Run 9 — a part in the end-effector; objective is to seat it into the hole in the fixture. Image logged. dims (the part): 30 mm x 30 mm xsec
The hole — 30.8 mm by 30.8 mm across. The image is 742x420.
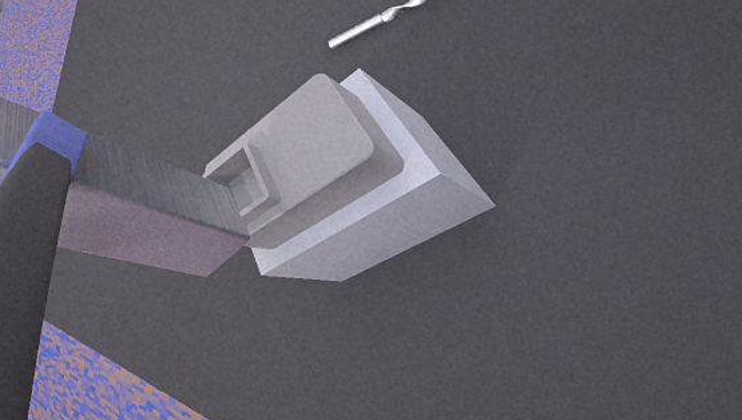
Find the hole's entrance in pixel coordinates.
(232, 185)
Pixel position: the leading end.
(215, 230)
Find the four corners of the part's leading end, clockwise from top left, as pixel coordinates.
(185, 223), (226, 184), (251, 239), (204, 278)
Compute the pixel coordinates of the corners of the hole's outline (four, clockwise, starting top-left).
(205, 177), (243, 146), (263, 195), (221, 224)
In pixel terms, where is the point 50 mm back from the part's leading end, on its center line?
(124, 203)
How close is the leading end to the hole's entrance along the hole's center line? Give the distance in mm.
28.7 mm
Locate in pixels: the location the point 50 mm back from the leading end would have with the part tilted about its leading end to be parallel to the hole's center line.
(124, 215)
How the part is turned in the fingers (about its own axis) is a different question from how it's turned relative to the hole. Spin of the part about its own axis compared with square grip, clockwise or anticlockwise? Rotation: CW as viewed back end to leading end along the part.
Anticlockwise
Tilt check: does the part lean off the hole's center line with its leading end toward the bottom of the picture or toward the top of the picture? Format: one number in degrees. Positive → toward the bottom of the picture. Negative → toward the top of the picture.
5
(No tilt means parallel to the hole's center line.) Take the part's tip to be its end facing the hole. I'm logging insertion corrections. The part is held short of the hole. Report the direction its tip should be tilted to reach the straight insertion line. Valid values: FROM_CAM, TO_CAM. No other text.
FROM_CAM
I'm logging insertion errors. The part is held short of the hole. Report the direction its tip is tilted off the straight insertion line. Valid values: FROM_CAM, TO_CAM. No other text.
TO_CAM
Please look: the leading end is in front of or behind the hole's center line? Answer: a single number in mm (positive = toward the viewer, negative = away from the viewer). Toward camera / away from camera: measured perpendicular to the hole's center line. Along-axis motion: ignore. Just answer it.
21.5
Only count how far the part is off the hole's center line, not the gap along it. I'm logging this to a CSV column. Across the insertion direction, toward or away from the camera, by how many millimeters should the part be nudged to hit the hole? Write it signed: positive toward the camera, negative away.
-21.5
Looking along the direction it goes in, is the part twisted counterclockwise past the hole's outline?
Yes.
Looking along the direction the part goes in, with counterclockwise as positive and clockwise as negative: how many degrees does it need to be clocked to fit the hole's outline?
-8°
